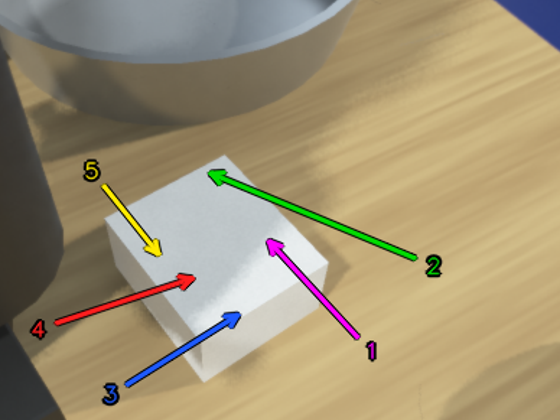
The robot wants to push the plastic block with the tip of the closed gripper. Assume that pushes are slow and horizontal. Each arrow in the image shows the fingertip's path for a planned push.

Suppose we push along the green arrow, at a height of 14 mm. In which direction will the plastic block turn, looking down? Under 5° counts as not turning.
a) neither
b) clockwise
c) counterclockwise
c
